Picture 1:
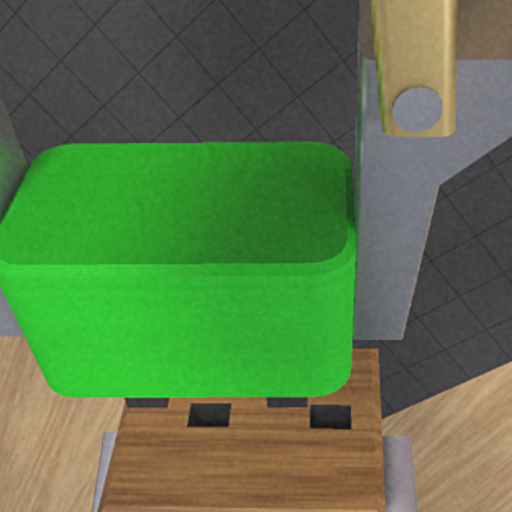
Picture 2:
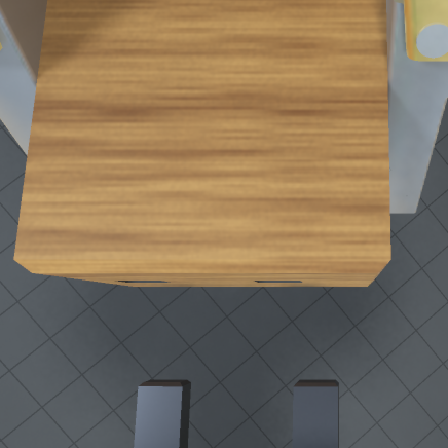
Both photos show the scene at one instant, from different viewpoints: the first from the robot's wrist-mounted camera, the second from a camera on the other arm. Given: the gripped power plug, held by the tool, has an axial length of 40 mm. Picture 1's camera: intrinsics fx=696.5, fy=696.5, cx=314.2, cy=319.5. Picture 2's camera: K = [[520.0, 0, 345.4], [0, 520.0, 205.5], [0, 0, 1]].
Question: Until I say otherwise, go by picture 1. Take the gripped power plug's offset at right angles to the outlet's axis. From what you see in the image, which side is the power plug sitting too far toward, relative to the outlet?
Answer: The left
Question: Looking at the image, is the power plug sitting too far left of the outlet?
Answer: Yes
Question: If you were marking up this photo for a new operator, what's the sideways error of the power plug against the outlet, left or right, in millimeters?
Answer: Left, 8.0 mm
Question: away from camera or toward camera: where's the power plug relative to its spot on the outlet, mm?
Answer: toward camera, 5.2 mm
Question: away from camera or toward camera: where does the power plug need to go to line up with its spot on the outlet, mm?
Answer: away from camera, 5.2 mm
